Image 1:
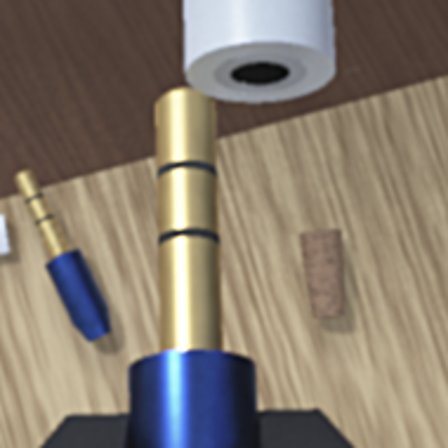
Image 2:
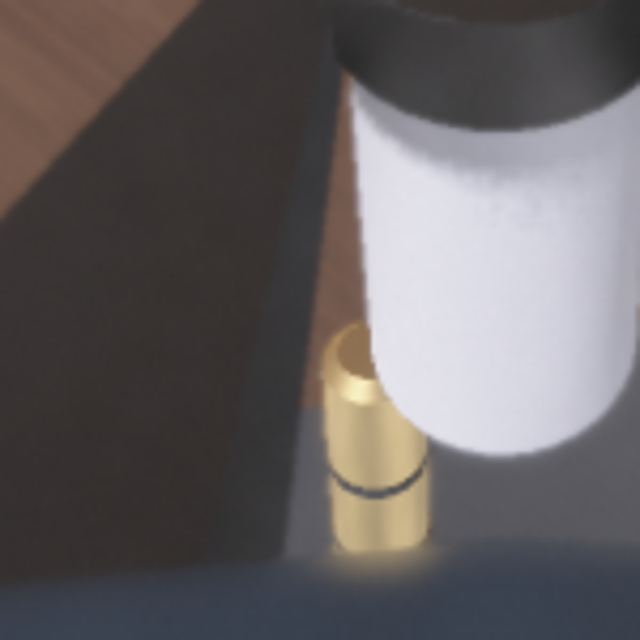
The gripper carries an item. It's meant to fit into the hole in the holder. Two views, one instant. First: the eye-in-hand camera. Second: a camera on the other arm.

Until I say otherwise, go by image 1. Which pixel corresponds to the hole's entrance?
[260, 73]
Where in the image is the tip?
[185, 97]
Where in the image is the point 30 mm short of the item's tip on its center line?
[192, 367]
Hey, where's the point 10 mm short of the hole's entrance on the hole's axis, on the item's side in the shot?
[263, 160]
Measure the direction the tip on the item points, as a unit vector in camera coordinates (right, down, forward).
[-0.04, -0.92, 0.38]
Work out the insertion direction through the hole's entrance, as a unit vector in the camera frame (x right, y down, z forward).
[-0.03, -0.96, 0.26]
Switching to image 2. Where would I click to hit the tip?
[372, 350]
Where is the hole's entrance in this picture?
[504, 329]
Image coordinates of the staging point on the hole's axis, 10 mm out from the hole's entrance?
[505, 420]
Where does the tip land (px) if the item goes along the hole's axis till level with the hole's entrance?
[370, 325]
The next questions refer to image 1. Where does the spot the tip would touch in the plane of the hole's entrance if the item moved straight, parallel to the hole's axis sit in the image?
[184, 74]
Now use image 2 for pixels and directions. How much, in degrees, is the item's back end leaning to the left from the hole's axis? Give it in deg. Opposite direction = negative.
0.5
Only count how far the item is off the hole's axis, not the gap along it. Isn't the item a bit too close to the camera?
No
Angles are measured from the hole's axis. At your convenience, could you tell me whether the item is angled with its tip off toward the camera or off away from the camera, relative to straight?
Away
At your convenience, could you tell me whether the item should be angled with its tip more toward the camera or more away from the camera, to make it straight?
Toward
